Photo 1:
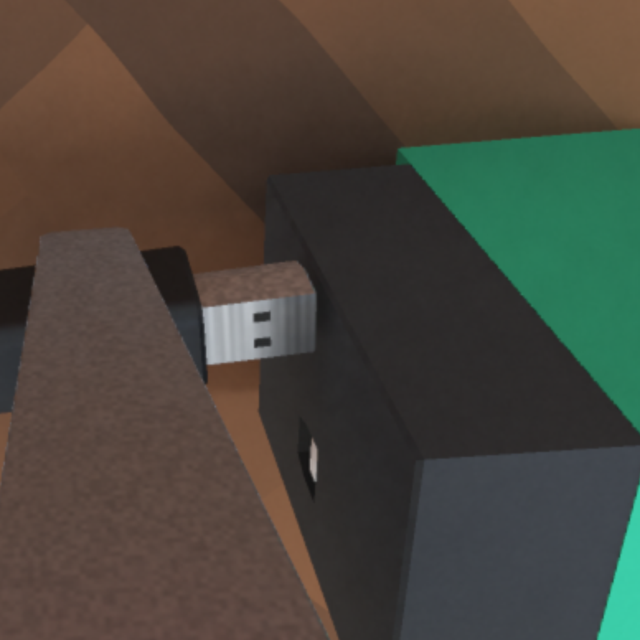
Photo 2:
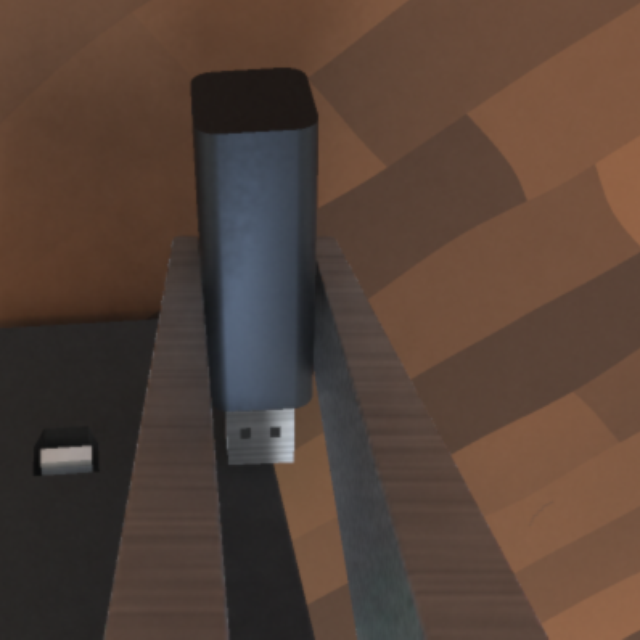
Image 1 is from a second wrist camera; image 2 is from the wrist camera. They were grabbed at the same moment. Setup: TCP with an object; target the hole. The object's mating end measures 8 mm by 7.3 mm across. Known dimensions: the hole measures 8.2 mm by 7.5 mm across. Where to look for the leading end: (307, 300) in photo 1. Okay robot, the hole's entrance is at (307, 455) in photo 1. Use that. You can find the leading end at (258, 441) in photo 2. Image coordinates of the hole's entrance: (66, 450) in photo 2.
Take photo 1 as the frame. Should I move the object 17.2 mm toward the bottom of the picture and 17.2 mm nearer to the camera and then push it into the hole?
No. That move goes the wrong way. Swing the object's tail end 2.9 degrees toward the top of the picture and 2.7 degrees nearer to the camera, pivoting on its leading end. Twist it 4.9 degrees anticlockwise, as seen from its tail end. Shift the object 17.2 mm toward the bottom of the picture and 17.2 mm further from the camera. Then guide it straight in.
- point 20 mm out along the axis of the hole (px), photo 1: (141, 466)
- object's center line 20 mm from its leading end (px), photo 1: (122, 324)
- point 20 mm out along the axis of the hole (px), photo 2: (57, 331)
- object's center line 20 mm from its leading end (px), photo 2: (256, 321)
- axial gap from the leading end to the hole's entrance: 1.8 mm
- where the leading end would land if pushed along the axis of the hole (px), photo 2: (257, 451)
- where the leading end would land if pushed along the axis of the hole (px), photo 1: (323, 299)
